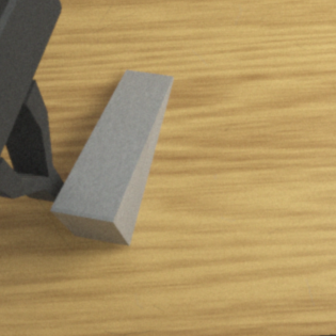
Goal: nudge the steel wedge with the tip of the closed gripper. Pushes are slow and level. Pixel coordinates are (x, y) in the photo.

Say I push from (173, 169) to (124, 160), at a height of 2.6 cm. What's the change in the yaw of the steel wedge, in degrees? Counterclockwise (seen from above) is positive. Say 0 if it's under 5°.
0
